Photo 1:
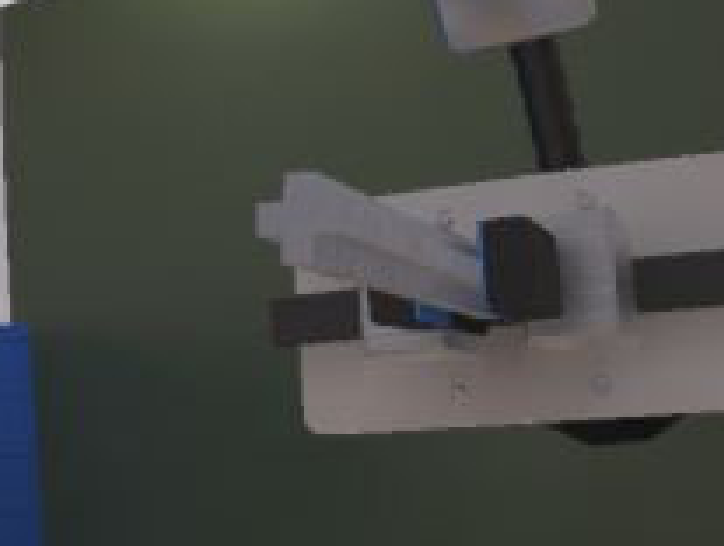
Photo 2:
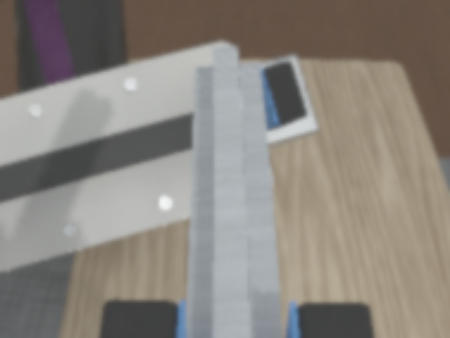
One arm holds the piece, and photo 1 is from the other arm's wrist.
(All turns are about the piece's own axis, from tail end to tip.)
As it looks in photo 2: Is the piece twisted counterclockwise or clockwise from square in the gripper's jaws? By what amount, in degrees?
counterclockwise, 6°

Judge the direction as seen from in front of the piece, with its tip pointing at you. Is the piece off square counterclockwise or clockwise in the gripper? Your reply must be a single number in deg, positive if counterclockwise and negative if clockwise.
-6
